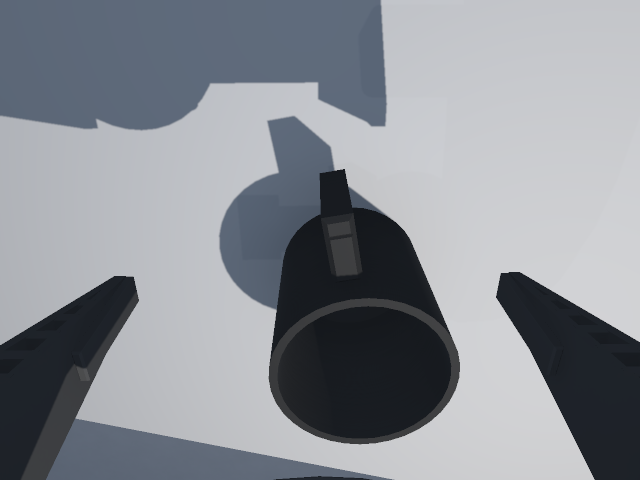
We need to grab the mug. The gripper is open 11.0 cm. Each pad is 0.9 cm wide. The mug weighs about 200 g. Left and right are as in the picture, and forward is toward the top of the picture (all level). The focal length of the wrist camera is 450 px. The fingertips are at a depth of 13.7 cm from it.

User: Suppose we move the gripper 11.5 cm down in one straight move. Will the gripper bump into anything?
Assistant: Yes.

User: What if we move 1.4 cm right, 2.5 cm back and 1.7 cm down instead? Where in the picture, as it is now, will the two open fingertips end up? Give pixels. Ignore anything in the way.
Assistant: (205, 322) and (508, 319)

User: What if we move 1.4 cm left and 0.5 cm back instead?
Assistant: (94, 302) and (449, 298)

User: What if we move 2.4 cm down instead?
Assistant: (161, 251) and (473, 248)

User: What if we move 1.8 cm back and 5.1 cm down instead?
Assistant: (187, 259) and (446, 256)
